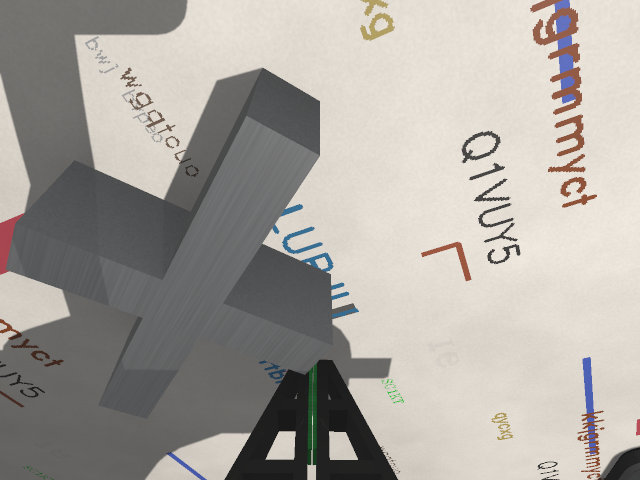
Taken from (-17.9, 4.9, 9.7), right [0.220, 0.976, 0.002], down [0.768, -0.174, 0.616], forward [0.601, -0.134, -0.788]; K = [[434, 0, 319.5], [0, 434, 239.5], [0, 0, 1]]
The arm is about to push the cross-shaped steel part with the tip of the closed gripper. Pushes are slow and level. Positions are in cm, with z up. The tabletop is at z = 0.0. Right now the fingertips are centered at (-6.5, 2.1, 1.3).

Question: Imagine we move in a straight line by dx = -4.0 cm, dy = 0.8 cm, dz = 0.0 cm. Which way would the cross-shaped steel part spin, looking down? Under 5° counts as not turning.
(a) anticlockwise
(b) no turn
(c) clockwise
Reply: a

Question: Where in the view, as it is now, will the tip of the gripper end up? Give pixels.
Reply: (307, 274)

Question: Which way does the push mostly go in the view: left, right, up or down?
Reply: up

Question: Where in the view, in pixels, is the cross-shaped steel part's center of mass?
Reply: (195, 272)
